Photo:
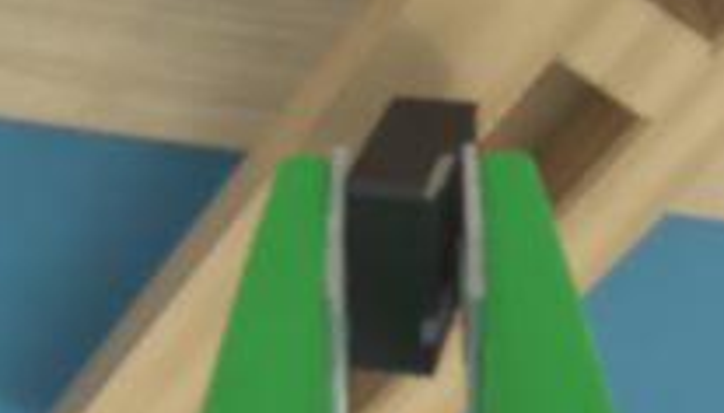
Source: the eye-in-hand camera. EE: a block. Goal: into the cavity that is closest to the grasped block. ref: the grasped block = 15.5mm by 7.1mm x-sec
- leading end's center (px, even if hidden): (434, 182)
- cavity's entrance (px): (531, 165)
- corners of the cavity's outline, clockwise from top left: (554, 61), (642, 121), (511, 260), (426, 206)
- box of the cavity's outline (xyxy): [426, 61, 642, 260]
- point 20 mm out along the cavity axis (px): (535, 302)
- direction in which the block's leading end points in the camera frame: [0.24, -0.41, 0.88]
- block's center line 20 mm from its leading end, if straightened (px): (424, 324)
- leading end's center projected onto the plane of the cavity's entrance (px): (435, 166)
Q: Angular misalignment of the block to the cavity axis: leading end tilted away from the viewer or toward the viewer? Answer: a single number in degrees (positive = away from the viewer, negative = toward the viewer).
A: +11
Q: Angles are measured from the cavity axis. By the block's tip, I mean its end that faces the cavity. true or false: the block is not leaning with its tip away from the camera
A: false
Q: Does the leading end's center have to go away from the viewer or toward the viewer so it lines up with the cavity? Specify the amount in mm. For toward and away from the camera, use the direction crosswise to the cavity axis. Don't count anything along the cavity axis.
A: toward, 0.2 mm
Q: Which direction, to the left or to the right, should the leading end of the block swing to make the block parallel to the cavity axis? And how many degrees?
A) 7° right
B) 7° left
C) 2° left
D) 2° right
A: B
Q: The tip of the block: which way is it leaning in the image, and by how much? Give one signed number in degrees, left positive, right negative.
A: -7°
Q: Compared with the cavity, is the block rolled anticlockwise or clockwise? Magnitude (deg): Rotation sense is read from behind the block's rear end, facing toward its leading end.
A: anticlockwise, 36°
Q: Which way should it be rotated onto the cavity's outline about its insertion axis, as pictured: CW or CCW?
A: CW
